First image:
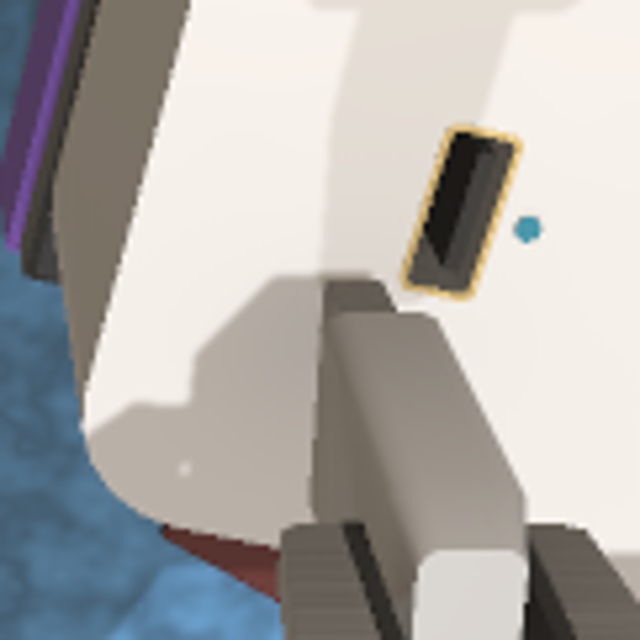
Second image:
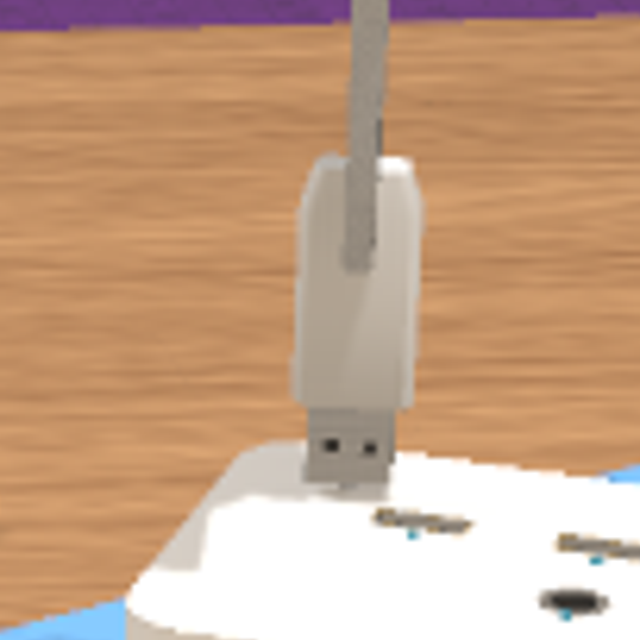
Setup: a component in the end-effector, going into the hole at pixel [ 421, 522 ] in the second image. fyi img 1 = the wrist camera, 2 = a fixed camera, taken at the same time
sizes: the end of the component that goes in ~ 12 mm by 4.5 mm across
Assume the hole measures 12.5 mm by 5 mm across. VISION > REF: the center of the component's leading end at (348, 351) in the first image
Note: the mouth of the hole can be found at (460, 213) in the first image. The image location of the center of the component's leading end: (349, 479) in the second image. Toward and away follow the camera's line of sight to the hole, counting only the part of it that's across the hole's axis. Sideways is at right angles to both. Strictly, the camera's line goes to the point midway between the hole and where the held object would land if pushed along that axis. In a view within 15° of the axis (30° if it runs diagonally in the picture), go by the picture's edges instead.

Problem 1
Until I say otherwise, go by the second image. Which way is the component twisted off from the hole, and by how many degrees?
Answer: Counterclockwise, 12°
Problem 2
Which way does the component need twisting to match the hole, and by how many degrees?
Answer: Clockwise, 12°
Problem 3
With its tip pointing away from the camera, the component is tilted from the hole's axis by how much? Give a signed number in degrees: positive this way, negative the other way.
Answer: 0
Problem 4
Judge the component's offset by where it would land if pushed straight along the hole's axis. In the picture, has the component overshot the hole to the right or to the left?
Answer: It has overshot to the left.
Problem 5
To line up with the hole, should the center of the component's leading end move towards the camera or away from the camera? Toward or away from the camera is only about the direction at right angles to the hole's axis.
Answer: Towards
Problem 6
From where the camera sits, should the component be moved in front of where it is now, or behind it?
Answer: in front
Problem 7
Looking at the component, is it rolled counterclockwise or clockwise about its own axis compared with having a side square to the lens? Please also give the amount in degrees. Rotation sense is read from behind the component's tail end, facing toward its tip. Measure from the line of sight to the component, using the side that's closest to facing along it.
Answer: Unclear from this view: somewhere between 19° clockwise and 15° counterclockwise. I'd look again from closer, or from another side.
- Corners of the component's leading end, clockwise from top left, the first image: (324, 278), (383, 278), (372, 423), (313, 423)
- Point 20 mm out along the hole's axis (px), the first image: (517, 310)
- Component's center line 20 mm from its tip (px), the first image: (392, 462)
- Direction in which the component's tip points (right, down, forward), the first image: [0.00, -0.40, 0.92]
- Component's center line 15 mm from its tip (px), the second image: (353, 378)
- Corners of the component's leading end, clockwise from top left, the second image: (306, 471), (393, 476), (392, 488), (304, 483)
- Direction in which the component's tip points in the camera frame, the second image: [-0.03, 0.94, 0.35]
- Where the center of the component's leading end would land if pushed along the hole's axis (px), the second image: (348, 496)
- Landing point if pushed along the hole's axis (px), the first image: (343, 340)
